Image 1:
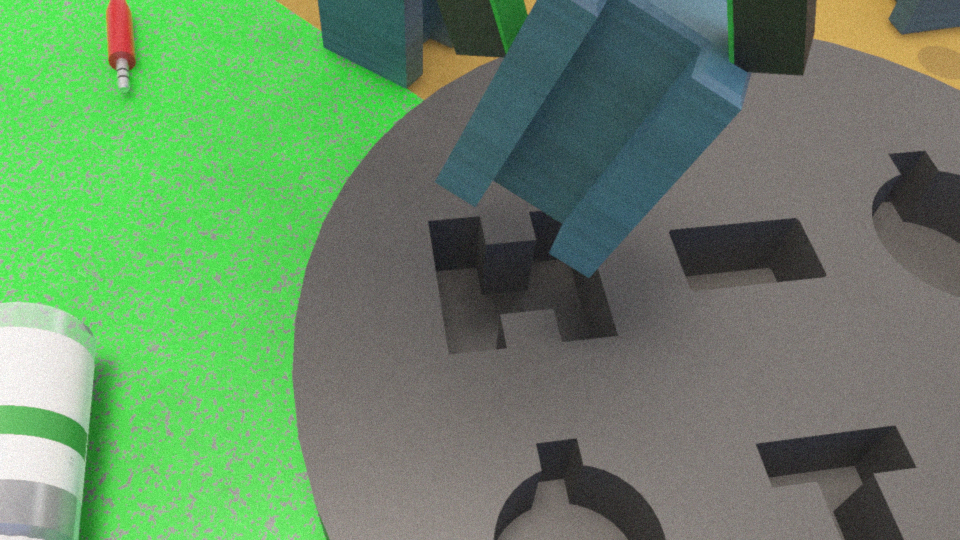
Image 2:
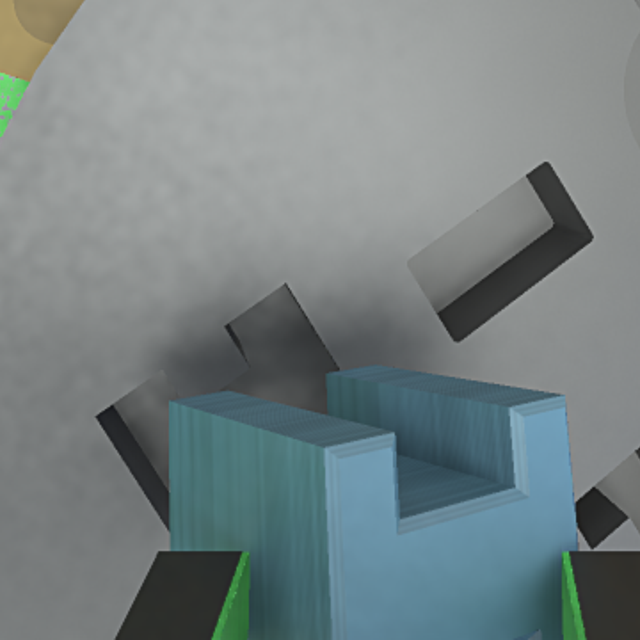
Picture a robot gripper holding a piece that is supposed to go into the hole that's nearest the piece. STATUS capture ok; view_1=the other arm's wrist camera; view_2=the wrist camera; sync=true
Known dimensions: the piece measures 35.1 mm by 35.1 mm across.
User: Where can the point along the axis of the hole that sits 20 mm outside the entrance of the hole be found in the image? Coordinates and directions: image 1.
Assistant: (526, 222)
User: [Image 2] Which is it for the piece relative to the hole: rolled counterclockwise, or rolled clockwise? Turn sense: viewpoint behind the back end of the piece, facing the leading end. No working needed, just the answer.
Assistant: Clockwise
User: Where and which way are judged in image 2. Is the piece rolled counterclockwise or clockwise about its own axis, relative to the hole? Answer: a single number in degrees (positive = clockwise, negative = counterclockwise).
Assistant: 31.5
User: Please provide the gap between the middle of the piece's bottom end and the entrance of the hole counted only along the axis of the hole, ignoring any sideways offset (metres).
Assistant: 0.0332 m
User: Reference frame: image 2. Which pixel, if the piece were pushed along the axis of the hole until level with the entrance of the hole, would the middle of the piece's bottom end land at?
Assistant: (255, 433)
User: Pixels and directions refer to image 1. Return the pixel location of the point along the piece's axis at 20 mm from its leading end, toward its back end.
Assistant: (584, 115)
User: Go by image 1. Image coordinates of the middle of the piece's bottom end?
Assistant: (537, 181)
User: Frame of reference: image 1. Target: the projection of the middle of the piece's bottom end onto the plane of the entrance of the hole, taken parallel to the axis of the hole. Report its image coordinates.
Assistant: (523, 275)
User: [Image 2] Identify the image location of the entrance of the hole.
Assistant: (250, 437)
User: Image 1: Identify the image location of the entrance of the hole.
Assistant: (518, 275)
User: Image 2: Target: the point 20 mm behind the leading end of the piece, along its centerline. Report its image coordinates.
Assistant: (343, 530)
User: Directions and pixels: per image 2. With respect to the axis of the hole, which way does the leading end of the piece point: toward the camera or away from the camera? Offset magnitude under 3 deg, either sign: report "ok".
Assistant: ok
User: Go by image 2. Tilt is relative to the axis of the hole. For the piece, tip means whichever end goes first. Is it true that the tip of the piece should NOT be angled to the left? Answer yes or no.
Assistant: yes
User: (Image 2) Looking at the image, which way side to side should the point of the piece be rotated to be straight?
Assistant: Right
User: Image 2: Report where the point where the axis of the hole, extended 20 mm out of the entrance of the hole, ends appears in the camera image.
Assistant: (262, 476)
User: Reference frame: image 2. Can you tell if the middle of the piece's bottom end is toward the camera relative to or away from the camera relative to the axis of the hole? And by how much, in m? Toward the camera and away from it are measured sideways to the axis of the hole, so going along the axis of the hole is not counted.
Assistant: Toward, 0.0002 m
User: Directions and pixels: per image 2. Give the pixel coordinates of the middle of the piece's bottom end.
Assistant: (278, 503)
